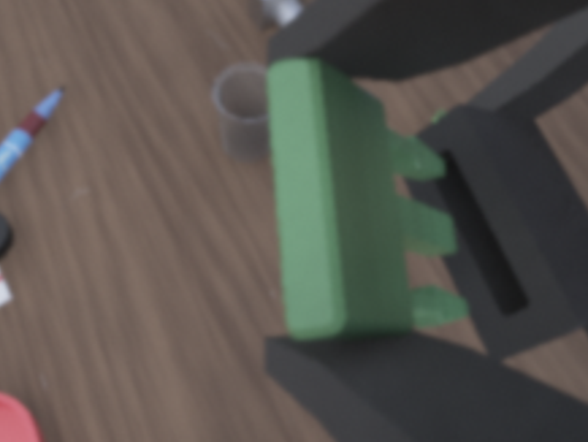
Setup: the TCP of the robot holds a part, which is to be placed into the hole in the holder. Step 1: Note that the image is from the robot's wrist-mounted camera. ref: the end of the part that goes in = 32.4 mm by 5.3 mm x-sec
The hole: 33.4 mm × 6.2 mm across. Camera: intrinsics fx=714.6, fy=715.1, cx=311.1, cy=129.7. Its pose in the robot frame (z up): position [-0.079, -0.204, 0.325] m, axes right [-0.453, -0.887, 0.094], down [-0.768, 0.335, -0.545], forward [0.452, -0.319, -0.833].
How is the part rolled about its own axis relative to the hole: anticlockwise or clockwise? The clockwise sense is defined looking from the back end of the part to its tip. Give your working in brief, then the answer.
Across its tip, its midline runs from (429, 161) to (454, 319)
Matched to the hole, that would run from (410, 169) to (476, 312)
So it's rolled about 16° clockwise
Answer: clockwise
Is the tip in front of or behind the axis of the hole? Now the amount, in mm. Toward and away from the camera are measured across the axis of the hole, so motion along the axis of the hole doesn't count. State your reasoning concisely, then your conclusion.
Tip at (441, 237), hole at (475, 229)
Gap along the axis ≈ 8.4 mm
Pushed straight in, it lands at (463, 235)
Its miss has a component of 12.6 px away from the viewer
Scale that way ≈ 4.76 px/mm
Offset = 12.6 / 4.76 = 2.6 mm
Answer: behind, 2.6 mm
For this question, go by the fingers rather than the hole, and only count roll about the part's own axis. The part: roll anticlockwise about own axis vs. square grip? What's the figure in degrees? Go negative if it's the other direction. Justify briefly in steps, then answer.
Across its tip, its midline runs from (429, 161) to (454, 319)
Square in the fingers, that would run from (445, 159) to (437, 319)
So it's rolled about 12° anticlockwise
Answer: 12
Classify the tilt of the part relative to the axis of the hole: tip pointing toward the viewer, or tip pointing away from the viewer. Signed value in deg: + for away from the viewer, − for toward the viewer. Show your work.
Tip at (441, 237)
50 mm back along its center line: (298, 186)
If it were straight, that would be at (250, 251)
The difference has a component of 45.5 px toward the viewer
At about 5.83 px/mm, that's 45.5 / 5.83 = 7.8 mm
Its back end leans asin(7.8 / 50) = 9° that way, so its tip points away from the viewer
Answer: 9
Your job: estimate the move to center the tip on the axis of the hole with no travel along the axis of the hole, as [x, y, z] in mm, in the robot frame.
[-0.5, -1.7, 2.2]
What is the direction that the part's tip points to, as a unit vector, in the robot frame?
[-0.05, -0.63, -0.78]
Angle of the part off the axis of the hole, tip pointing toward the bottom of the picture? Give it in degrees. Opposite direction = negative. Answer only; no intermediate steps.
9
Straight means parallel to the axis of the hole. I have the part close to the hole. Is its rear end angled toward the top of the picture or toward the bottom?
Top
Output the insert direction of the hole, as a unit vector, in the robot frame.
[0.00, -0.78, -0.62]
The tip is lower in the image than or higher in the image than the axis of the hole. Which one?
lower
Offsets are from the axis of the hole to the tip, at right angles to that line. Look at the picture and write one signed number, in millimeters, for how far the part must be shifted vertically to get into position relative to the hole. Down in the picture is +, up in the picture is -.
-1.0 mm
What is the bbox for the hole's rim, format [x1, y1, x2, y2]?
[424, 146, 532, 319]
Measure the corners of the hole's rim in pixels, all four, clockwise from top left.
(424, 162), (448, 146), (532, 305), (503, 319)
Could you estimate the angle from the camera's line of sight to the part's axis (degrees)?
22 degrees
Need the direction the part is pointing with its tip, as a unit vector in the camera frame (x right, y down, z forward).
[0.51, 0.25, 0.82]
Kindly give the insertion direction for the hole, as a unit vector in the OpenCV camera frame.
[0.63, 0.08, 0.77]
